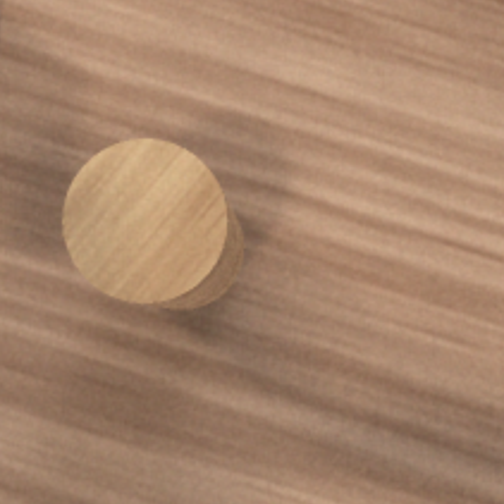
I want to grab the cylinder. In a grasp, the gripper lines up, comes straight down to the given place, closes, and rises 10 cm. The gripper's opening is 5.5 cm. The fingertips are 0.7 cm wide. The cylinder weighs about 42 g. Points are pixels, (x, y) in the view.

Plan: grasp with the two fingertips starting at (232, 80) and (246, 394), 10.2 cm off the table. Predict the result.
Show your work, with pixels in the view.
Way in: clear.
The fingers overlap it by 1.5 cm from their tips.
They only catch its edge, so the first finger pushes it aside.
Answer: A finger catches its edge, and pushes it aside.
